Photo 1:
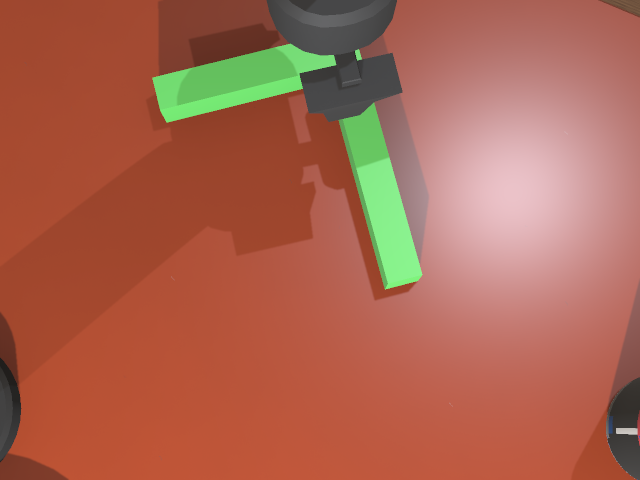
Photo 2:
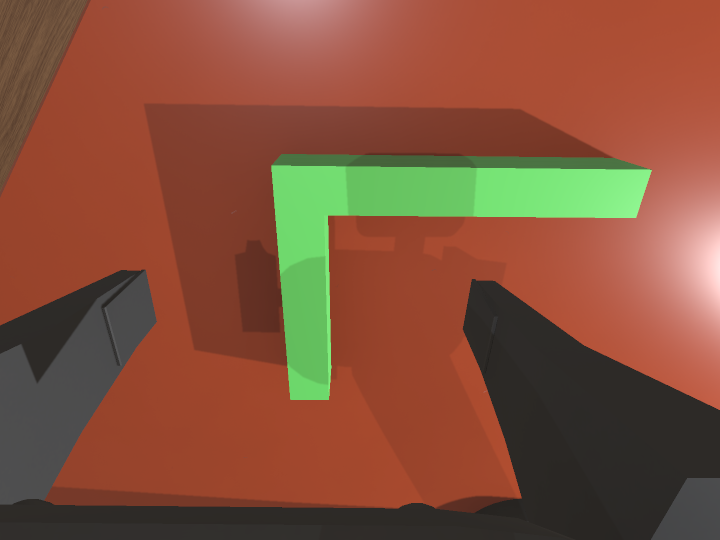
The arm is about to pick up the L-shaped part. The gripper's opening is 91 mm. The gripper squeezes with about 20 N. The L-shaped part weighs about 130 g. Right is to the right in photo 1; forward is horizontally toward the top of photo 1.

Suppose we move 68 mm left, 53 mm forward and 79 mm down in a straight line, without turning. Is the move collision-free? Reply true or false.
false
